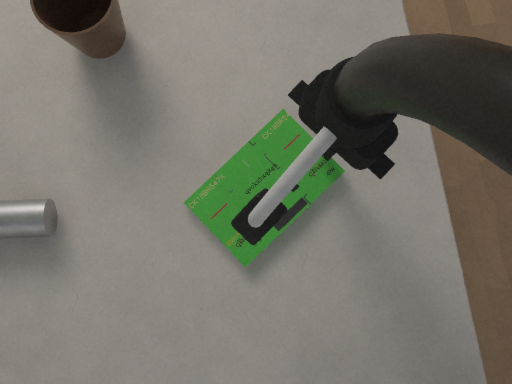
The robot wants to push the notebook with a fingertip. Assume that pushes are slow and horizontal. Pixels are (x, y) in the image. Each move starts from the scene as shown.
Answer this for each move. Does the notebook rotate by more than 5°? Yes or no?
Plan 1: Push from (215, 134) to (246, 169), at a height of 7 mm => No
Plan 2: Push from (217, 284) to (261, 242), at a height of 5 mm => Yes
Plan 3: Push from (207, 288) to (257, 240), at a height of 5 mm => Yes
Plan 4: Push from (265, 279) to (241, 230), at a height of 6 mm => Yes
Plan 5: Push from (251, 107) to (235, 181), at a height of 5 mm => Yes
